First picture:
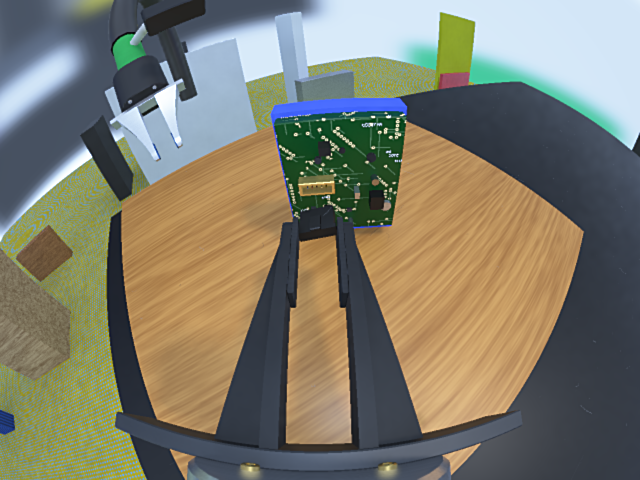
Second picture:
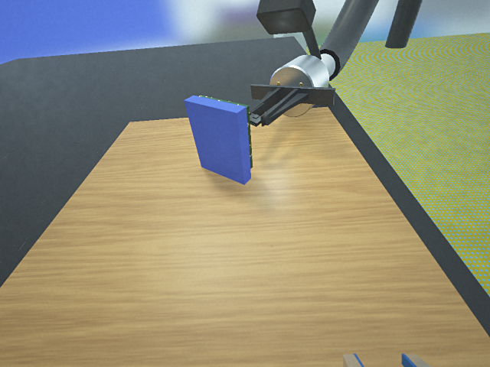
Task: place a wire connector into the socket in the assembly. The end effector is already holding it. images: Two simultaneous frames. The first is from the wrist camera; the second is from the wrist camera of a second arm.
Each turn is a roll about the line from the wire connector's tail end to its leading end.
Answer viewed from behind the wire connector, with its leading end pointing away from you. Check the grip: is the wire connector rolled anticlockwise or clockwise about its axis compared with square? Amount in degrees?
Anticlockwise, 16°

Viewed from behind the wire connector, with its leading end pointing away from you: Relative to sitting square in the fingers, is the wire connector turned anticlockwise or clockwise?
Anticlockwise
